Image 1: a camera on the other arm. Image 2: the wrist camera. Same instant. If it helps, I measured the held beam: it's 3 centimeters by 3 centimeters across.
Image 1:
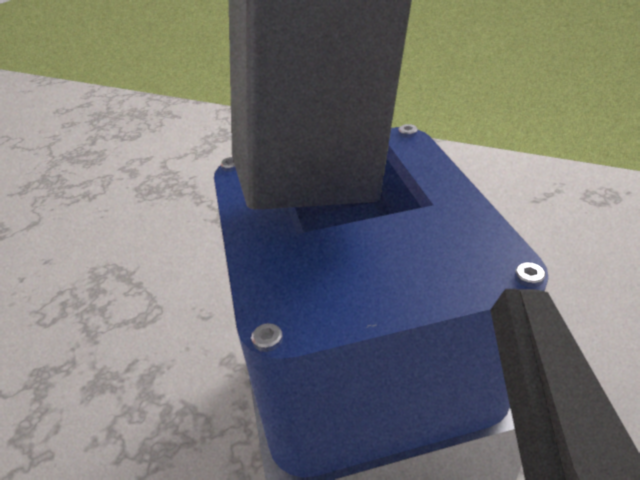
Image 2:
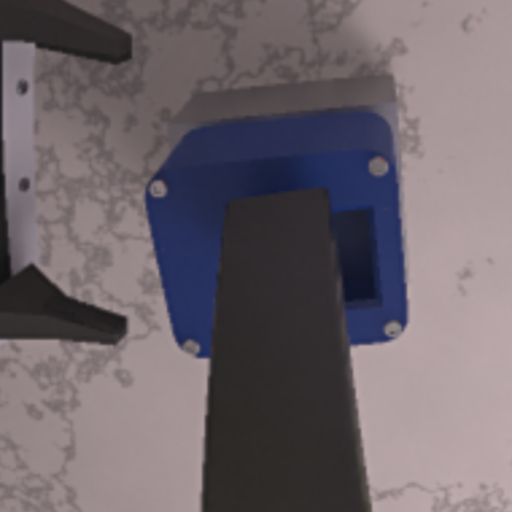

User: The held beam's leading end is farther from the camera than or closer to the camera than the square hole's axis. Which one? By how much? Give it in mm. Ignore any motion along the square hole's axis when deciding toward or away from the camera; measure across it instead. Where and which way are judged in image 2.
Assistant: closer, 10 mm
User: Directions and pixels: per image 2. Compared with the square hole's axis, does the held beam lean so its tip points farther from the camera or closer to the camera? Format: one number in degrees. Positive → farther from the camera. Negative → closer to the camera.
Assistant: -8.3
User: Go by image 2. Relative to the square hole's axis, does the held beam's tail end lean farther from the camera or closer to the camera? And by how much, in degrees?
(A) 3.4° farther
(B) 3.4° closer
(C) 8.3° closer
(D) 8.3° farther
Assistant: D
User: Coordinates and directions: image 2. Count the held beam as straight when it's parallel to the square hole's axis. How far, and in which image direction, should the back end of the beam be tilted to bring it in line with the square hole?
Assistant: 6.5° to the left
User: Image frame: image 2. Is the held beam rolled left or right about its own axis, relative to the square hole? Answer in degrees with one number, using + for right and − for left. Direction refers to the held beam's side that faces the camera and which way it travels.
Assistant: -1.4
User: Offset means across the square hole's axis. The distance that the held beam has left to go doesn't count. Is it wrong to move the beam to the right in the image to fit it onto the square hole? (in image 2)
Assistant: No
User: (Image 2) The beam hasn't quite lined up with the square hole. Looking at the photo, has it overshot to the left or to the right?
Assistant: It has overshot to the left.
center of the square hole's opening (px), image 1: [346, 182]
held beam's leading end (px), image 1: [301, 174]
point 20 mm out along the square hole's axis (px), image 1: [343, 113]
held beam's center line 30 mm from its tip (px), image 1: [310, 42]
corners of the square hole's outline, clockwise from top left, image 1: [280, 165], [382, 145], [423, 202], [303, 227]
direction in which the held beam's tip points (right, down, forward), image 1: [-0.08, 0.83, 0.55]
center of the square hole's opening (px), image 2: [322, 261]
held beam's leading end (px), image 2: [284, 238]
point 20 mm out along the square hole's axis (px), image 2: [319, 290]
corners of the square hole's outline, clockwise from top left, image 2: [266, 220], [367, 210], [376, 301], [280, 310]
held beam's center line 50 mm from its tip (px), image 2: [285, 349]
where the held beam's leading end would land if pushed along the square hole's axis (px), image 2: [287, 224]
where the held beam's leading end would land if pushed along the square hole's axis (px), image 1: [305, 211]
